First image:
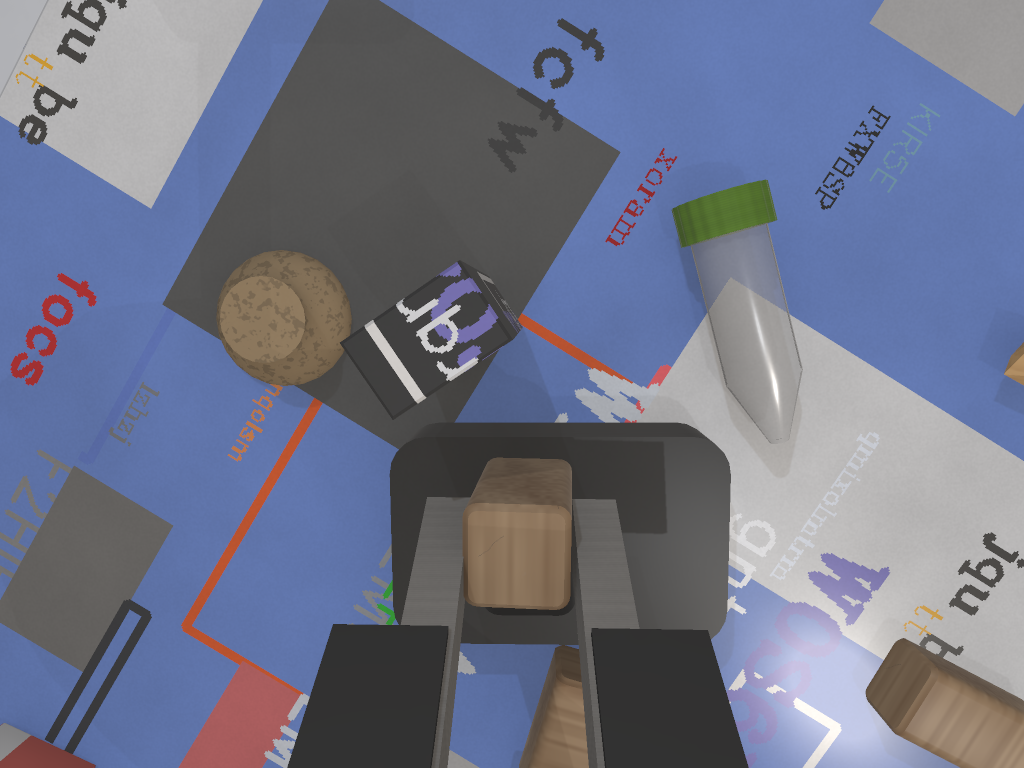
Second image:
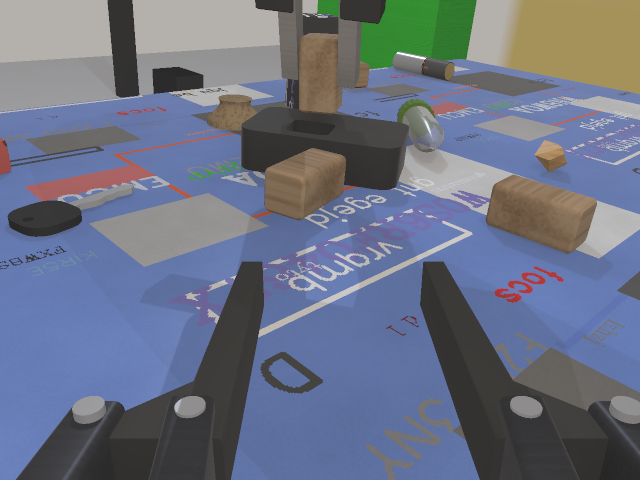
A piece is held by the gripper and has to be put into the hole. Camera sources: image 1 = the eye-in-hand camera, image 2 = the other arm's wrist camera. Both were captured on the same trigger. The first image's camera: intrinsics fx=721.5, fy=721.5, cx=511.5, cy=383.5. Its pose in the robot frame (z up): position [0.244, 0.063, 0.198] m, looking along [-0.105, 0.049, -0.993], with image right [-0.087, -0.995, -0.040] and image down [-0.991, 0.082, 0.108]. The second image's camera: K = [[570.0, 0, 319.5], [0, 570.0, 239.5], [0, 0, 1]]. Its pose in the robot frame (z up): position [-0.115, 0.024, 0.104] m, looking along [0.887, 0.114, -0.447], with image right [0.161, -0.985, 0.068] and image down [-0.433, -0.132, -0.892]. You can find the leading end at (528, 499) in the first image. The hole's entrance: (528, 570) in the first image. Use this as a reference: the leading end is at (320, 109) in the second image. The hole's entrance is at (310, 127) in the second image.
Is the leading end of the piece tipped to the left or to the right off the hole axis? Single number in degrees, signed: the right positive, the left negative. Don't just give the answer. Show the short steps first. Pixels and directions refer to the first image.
Leading end at (528, 499)
30 mm back along its center line: (519, 542)
If it were straight, that would be at (525, 538)
The difference has a component of 6.2 px to the left
At about 4.98 px/mm, that's 6.2 / 4.98 = 1.2 mm
Its tail end leans asin(1.2 / 30) = 2° that way, so its leading end points to the right
So: 2
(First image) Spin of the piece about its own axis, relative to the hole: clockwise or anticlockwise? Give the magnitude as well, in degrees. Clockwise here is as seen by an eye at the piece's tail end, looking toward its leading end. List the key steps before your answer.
Across its leading end, its midline runs from (490, 497) to (566, 500)
Matched to the hole, that would run from (490, 498) to (566, 499)
So it's rolled about 1° clockwise
So: Clockwise, 1°
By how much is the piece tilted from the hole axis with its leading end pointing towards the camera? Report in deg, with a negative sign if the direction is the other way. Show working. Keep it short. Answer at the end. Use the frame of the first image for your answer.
If it were straight, the piece would be seen about 15° from end-on
It's seen about 17° from end-on
Its tail end leans 17 - 15 = 2° further from the camera, so its leading end points nearer to the camera
So: 2
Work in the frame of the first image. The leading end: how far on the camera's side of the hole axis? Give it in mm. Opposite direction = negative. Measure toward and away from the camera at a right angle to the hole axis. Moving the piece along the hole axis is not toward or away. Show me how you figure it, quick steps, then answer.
The first image: leading end at (528, 499), hole at (528, 570)
The second image: leading end at (320, 109), hole at (310, 127)
Let g be the gap along the axis, d the offset away from the first image's camera, and s the offset to the right in the first image
s ≈ -1.0 mm
In the first image it looks -16.7 mm out along the axis: 0.35 g + 0.94 d + 0.01 s = -16.7
In the second image it looks 10.2 mm out along the axis: 0.96 g - 0.26 d - 0.08 s = 10.2
Solving: g = 5.2 mm, d = -19.7 mm
So: 19.7
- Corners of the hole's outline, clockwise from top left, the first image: (481, 524), (575, 525), (575, 615), (482, 615)
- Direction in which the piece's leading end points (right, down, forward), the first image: [0.08, -0.14, 0.99]
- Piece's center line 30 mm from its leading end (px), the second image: (321, 53)
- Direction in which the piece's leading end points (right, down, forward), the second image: [-0.02, 0.89, 0.46]
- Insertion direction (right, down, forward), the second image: [-0.07, 0.89, 0.45]
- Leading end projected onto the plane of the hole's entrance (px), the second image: (320, 118)
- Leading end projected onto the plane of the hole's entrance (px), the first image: (528, 493)
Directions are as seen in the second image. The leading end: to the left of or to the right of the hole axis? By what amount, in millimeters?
Right, 4.7 mm
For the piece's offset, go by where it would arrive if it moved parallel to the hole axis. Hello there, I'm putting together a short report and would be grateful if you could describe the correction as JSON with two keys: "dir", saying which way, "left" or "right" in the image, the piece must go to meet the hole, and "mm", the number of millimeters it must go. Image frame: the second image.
{"dir": "left", "mm": 4.7}
